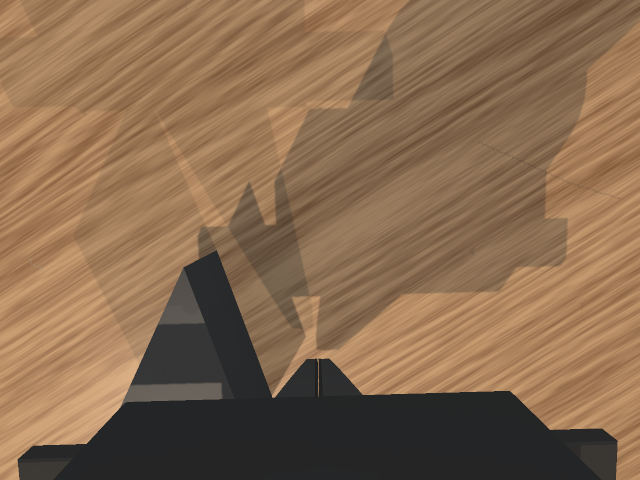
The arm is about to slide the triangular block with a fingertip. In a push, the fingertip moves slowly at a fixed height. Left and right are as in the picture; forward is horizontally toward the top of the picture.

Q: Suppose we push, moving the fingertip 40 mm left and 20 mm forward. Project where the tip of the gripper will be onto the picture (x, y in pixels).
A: (206, 313)

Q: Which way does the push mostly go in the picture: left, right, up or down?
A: left

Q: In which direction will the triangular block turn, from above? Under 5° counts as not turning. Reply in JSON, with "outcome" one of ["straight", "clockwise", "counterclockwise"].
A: {"outcome": "counterclockwise"}
